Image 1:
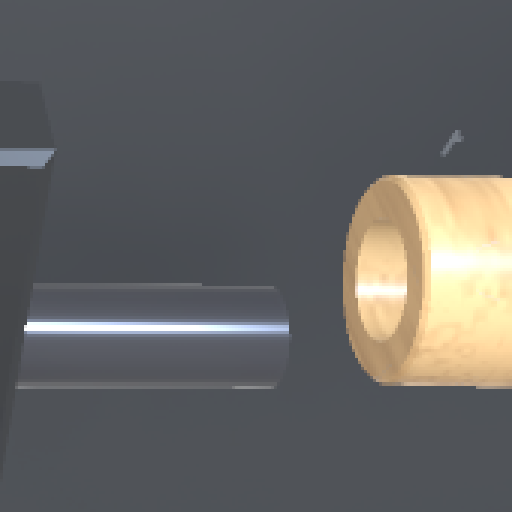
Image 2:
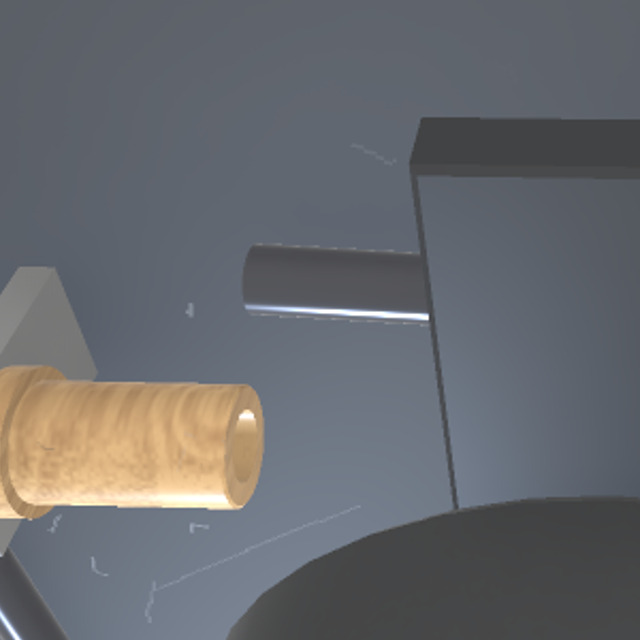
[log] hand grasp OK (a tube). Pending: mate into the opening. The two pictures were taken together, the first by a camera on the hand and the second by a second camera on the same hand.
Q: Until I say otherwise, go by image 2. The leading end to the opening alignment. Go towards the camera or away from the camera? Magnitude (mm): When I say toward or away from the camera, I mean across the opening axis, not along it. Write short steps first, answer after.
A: Image 2: leading end at (255, 279), opening at (245, 446)
Image 1: leading end at (270, 336), opening at (380, 279)
Let g be the gap along the axis, d the offset away from image 2's camera, and s the offset downward in image 2
s ≈ -23.1 mm
In image 2 it looks -0.3 mm out along the axis: 0.95 g + 0.31 d + 0.02 s = -0.3
In image 1 it looks 5.7 mm across the axis (down is positive): -1.0 d - 0.1 s = 5.7
Solving: g = 1.3 mm, d = -3.4 mm
Final answer: Away, 3.4 mm
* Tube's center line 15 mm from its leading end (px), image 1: (115, 335)
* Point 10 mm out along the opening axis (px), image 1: (257, 277)
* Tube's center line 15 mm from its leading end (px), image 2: (362, 285)
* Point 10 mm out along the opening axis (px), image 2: (316, 447)
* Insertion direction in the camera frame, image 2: [-1.00, -0.02, 0.03]
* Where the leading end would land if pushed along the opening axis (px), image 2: (244, 278)
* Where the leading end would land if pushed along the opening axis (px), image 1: (285, 337)
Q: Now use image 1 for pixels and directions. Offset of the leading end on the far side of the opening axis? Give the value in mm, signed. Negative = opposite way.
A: 22.8
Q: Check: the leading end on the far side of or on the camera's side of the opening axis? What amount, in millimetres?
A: Far side, 22.8 mm
